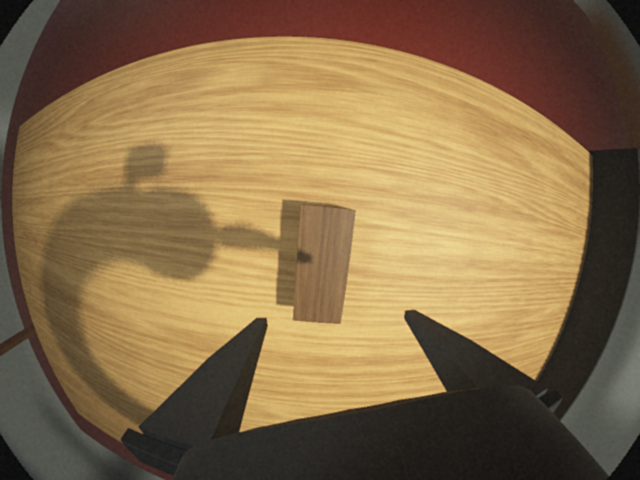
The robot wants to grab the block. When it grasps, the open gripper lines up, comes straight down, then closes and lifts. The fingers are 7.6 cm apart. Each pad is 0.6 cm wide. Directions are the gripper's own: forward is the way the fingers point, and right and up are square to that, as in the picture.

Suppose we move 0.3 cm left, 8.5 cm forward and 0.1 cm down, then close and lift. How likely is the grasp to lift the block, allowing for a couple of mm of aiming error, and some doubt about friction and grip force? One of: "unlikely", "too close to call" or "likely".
too close to call

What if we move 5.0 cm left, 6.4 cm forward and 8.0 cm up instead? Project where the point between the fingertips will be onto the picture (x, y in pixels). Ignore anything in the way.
(260, 180)

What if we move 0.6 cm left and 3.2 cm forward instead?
(324, 296)
